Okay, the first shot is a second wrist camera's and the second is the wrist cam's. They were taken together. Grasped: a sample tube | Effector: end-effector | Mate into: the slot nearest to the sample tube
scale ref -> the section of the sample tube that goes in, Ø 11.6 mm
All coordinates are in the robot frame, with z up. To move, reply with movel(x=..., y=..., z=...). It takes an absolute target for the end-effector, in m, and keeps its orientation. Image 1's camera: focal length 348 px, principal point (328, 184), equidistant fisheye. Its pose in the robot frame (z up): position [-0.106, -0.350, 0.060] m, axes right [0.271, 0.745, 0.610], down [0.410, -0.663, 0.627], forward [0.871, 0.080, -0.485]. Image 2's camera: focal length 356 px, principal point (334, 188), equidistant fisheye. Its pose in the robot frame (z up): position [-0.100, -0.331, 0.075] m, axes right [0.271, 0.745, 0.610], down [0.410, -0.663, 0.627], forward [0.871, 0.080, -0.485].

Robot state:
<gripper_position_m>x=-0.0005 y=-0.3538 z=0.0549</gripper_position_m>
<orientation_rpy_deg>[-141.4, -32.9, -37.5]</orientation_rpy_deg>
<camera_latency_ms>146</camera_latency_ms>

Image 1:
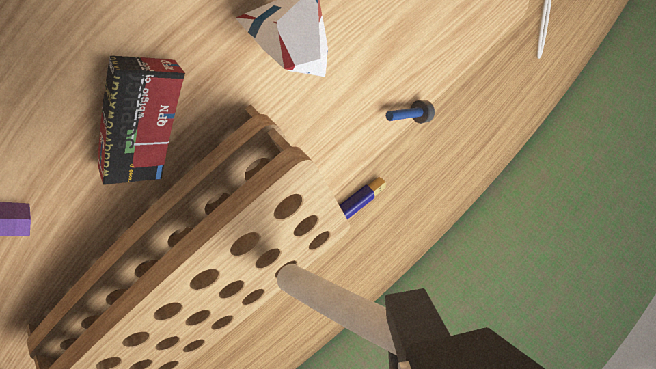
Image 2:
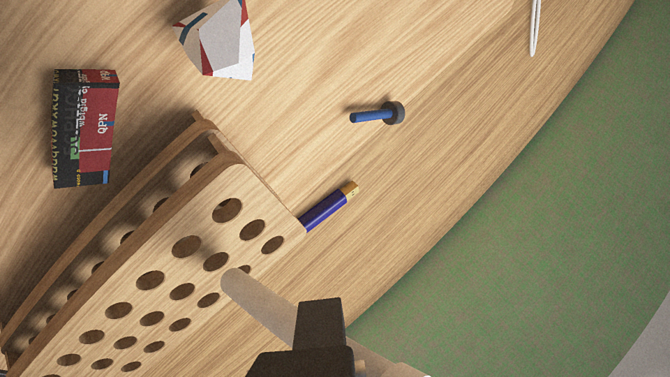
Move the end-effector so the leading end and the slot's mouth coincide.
movel(x=0.0011, y=-0.3563, z=0.0424)
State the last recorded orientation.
[-141.4, -32.9, -37.5]
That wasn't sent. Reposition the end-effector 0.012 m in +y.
movel(x=-0.0005, y=-0.3418, z=0.0549)
